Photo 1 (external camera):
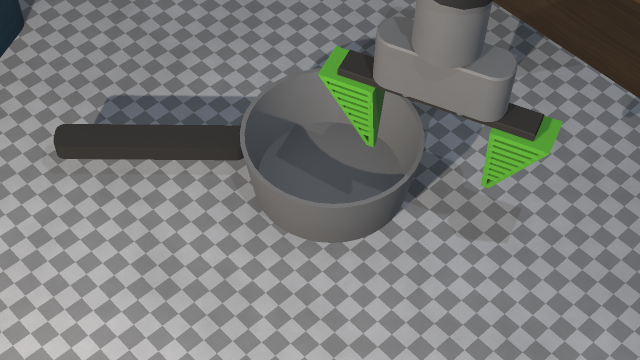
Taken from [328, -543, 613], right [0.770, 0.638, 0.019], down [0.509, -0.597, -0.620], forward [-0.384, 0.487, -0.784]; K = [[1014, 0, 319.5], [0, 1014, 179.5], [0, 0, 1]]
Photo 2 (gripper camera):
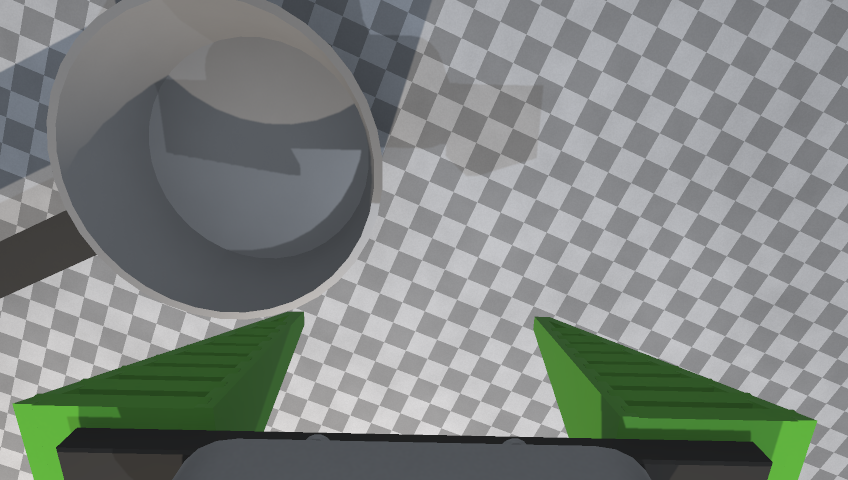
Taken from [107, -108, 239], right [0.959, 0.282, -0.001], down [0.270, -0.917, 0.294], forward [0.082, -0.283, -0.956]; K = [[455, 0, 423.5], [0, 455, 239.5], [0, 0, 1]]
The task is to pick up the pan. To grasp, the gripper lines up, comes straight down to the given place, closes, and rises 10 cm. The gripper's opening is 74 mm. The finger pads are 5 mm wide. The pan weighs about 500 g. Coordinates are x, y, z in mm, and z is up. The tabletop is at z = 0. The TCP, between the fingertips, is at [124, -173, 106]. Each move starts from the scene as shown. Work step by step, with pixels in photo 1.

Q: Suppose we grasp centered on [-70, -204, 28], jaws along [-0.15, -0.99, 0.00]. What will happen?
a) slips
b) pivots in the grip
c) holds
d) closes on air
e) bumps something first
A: Open fingertips: [147, 148] and [225, 101]
Their height above the table: 28 mm
Way in: a finger hits the pan at [138, 130].
Answer: e

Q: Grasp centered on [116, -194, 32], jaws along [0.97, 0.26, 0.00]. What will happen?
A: Open fingertips: [341, 225] and [439, 262]
Their height above the table: 32 mm
Way in: a finger hits the pan at [342, 207].
Answer: A finger hits the pan on the way in.

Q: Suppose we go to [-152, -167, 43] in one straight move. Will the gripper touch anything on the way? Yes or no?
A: Path of the gripper's tip: [427, 163] to [145, 36]
Height above the table: 106 mm to 43 mm
Nothing is in the way.
Answer: No
